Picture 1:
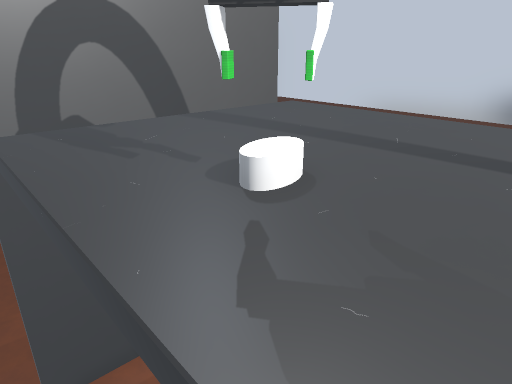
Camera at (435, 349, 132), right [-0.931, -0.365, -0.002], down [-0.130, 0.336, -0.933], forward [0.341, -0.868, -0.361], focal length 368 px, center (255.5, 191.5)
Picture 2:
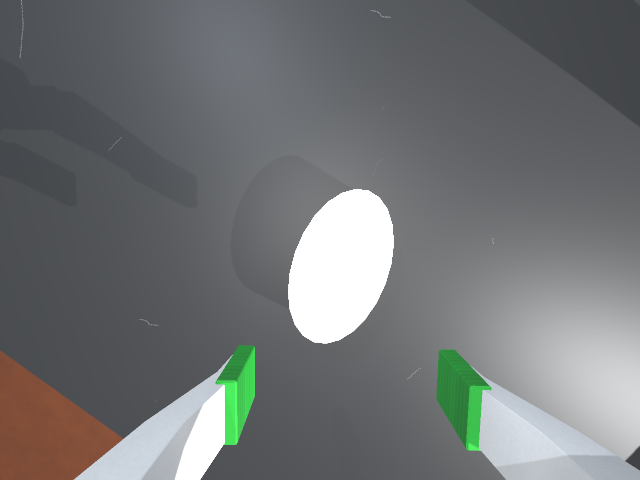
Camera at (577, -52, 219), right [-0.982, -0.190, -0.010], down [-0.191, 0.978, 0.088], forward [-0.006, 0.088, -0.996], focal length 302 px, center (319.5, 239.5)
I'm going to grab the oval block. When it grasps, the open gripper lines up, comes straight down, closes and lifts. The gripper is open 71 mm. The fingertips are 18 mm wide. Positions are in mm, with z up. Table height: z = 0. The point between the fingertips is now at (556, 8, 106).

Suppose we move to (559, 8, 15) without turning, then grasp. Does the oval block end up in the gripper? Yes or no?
Yes

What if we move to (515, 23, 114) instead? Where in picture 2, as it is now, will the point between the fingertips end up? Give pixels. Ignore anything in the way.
(449, 442)

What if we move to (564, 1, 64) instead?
(328, 316)
